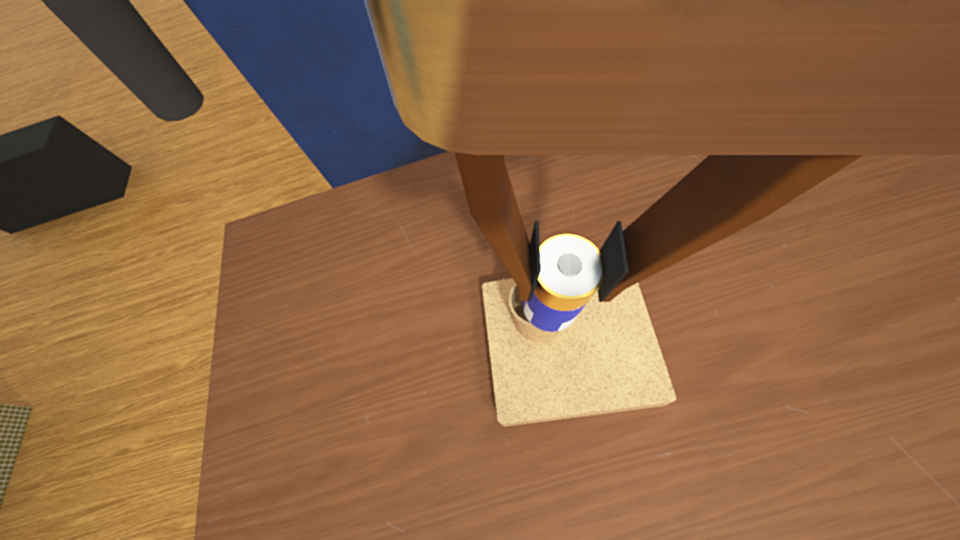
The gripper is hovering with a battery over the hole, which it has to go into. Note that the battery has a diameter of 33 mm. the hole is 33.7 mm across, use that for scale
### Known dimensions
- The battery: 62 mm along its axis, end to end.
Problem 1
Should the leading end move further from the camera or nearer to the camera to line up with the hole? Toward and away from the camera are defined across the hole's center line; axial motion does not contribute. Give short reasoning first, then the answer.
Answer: Leading end at (549, 305), hole at (537, 298)
Gap along the axis ≈ 8.1 mm
Pushed straight in, it lands at (550, 310)
Its miss has a component of 12.0 px nearer to the camera
Scale that way ≈ 1.47 px/mm
Offset = 12.0 / 1.47 = 8.2 mm
=> further

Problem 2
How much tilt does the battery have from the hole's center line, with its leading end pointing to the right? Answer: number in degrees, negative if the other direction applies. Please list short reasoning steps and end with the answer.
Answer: Leading end at (549, 305)
50 mm back along its center line: (565, 274)
If it were straight, that would be at (549, 268)
The difference has a component of 15.4 px to the right
At about 2.07 px/mm, that's 15.4 / 2.07 = 7.4 mm
Its tail end leans asin(7.4 / 50) = 9° that way, so its leading end points to the left
=> -9

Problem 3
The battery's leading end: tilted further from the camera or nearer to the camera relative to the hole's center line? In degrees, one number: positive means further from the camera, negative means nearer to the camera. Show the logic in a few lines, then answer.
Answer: Leading end at (549, 305)
50 mm back along its center line: (565, 274)
If it were straight, that would be at (549, 268)
The difference has a component of 6.5 px nearer to the camera
At about 1.82 px/mm, that's 6.5 / 1.82 = 3.6 mm
Its tail end leans asin(3.6 / 50) = 4° that way, so its leading end points further from the camera
=> 4

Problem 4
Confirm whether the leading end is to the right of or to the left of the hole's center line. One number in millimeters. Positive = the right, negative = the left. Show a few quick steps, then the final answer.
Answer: Leading end at (549, 305), hole at (537, 298)
Gap along the axis ≈ 8.1 mm
Pushed straight in, it lands at (550, 310)
Its miss has a component of 11.9 px to the right
Scale that way ≈ 1.59 px/mm
Offset = 11.9 / 1.59 = 7.5 mm
=> 7.5

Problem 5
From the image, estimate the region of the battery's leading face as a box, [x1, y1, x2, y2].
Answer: [523, 280, 577, 331]

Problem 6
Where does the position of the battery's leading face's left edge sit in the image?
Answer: (522, 305)

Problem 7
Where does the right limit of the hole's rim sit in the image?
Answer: (564, 297)

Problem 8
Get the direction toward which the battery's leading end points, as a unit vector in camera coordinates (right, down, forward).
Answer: [0.02, 0.39, 0.92]

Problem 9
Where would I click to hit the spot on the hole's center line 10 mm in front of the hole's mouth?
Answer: (536, 292)

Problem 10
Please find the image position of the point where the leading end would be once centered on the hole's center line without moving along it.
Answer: (537, 293)
